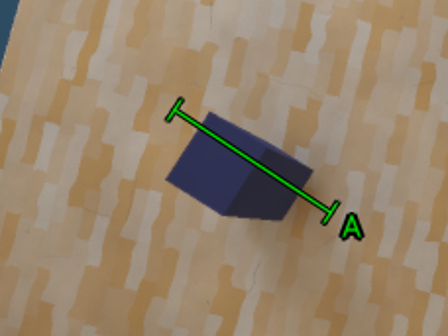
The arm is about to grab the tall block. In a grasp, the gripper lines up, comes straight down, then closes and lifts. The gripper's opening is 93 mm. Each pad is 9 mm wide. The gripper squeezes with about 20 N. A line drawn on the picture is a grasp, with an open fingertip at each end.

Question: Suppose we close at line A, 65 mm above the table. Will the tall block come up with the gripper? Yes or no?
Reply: Yes
